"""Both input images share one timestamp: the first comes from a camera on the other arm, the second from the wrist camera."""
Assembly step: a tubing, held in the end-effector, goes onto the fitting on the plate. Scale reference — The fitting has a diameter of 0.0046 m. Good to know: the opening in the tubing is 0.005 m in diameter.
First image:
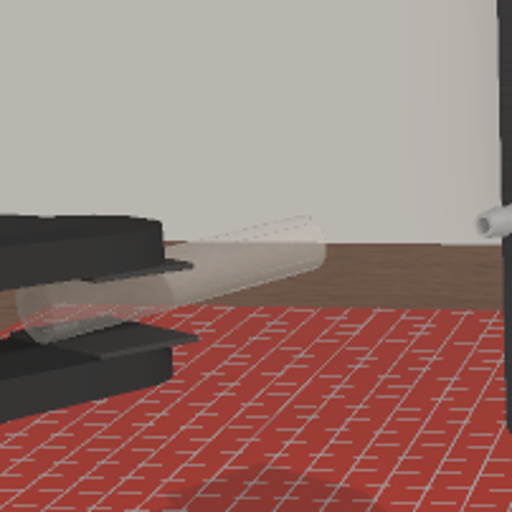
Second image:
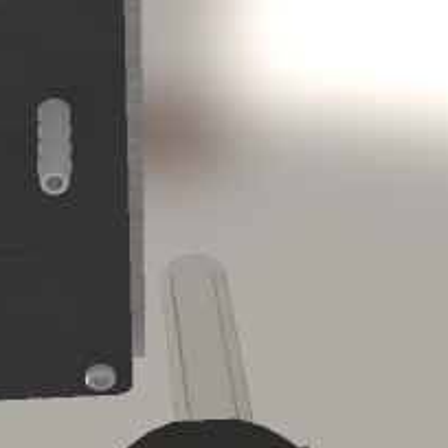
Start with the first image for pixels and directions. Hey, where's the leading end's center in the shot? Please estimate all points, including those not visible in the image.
[308, 242]
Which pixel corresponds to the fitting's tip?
[483, 225]
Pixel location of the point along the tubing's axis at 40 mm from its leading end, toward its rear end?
[75, 302]
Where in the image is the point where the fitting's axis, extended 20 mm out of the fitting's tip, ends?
[389, 246]
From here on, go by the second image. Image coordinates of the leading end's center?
[192, 279]
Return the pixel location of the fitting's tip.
[54, 183]
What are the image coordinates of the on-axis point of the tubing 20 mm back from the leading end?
[211, 406]
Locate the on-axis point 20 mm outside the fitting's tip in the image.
[55, 289]
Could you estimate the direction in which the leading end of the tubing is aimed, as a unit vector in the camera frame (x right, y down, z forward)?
[-0.02, -0.68, 0.73]
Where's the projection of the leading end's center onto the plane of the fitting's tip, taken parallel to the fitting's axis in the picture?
[177, 171]
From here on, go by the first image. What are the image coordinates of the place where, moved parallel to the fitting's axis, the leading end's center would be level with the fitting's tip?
[406, 221]
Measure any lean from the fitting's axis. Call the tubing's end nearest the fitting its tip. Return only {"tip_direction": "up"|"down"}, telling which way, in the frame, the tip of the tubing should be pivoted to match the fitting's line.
{"tip_direction": "down"}
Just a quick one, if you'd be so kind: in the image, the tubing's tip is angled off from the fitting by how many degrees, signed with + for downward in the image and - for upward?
-2°
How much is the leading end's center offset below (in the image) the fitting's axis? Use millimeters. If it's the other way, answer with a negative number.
-3
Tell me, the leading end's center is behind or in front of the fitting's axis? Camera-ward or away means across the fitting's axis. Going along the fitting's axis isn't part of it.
Behind
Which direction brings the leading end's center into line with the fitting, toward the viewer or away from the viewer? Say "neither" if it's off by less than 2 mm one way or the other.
Toward
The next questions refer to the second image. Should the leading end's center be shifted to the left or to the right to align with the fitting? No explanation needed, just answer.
Left
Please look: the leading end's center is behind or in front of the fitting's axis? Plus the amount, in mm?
0 mm
